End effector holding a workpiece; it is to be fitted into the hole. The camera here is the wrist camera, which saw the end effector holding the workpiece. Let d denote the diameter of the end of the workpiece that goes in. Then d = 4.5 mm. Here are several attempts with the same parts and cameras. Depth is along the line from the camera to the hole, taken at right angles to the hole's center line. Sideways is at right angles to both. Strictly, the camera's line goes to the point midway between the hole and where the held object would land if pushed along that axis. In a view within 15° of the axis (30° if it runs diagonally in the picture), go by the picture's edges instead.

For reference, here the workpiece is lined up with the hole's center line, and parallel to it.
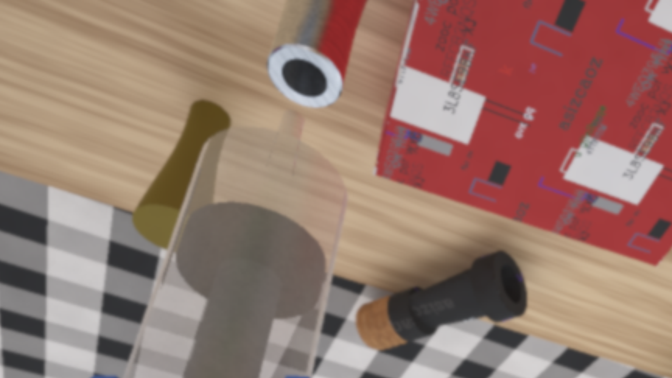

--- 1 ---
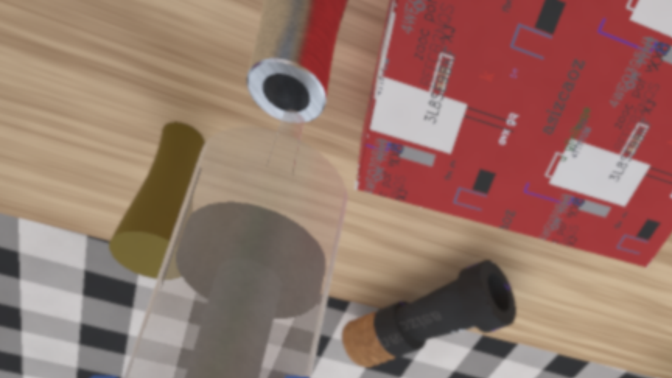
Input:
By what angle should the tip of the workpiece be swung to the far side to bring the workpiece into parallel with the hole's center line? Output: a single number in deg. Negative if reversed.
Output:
1.8
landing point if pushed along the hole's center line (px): [297, 101]
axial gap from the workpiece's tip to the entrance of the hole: 4.7 mm

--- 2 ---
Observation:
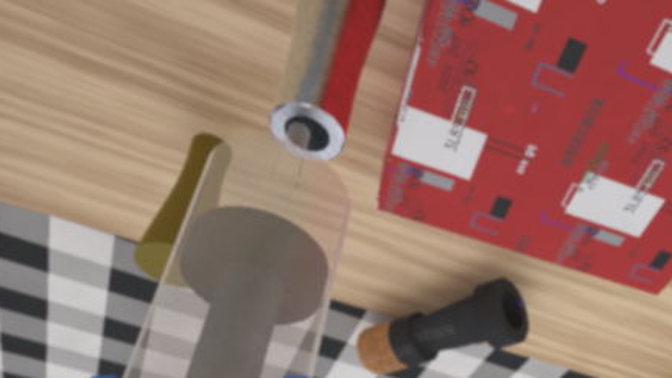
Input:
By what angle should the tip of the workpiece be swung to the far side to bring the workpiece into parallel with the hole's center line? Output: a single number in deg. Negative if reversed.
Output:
-2.2
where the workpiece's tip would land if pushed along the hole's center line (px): [301, 124]
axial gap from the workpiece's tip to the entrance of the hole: 1.8 mm

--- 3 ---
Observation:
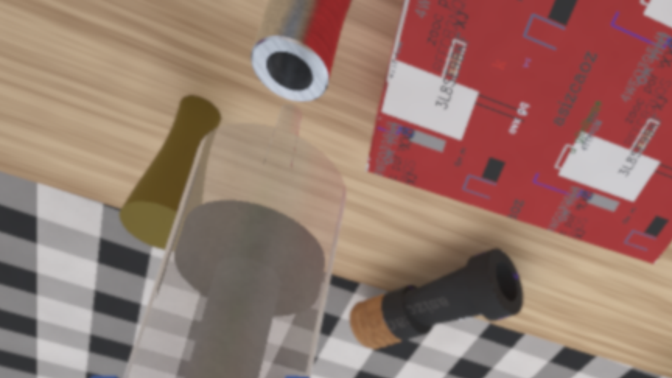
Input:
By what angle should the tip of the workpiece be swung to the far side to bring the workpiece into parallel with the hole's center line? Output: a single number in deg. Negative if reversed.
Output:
1.0
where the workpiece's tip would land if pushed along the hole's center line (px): [300, 79]
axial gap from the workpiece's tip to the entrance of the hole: 9.1 mm

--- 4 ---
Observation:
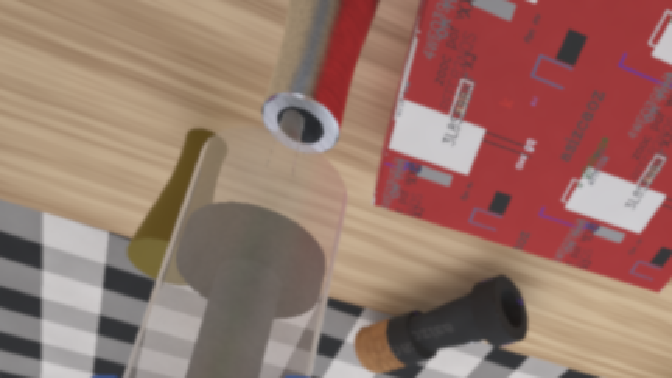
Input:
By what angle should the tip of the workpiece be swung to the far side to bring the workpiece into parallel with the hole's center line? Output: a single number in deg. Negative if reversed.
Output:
0.0
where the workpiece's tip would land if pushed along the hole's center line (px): [294, 117]
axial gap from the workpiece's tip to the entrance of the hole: 0.2 mm

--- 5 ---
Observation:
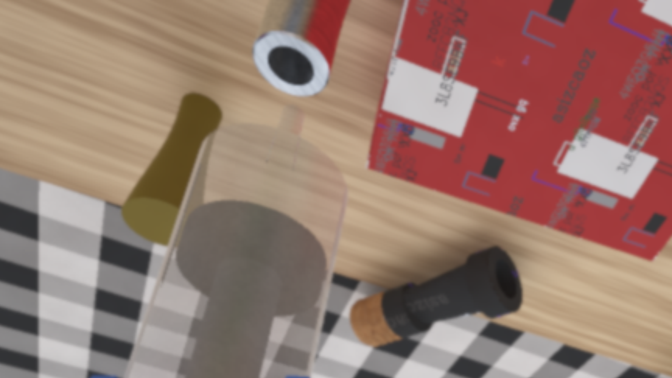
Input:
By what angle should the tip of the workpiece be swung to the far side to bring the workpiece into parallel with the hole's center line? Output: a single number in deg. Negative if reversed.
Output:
1.2
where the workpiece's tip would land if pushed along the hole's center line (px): [305, 71]
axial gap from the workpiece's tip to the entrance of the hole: 11.4 mm

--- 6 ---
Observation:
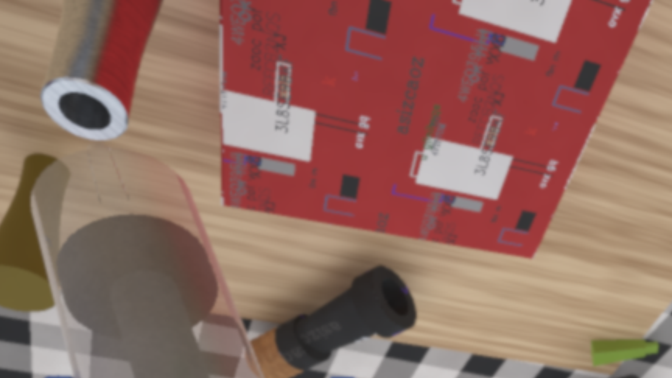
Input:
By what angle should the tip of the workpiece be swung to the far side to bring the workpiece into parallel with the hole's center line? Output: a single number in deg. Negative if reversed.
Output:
-13.1
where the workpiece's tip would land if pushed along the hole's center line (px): [107, 110]
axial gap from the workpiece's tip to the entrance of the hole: 10.9 mm

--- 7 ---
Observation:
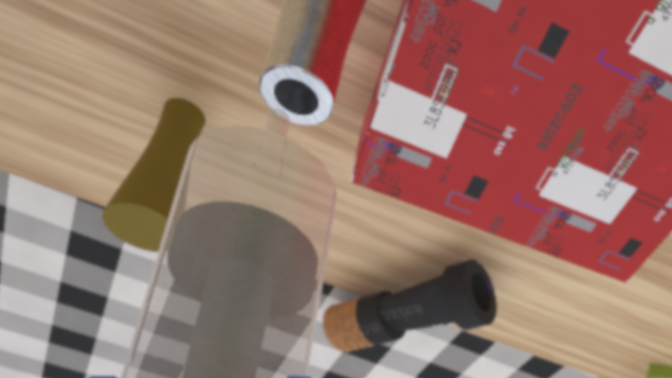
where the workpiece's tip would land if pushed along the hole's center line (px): [290, 77]
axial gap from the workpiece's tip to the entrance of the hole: 10.8 mm
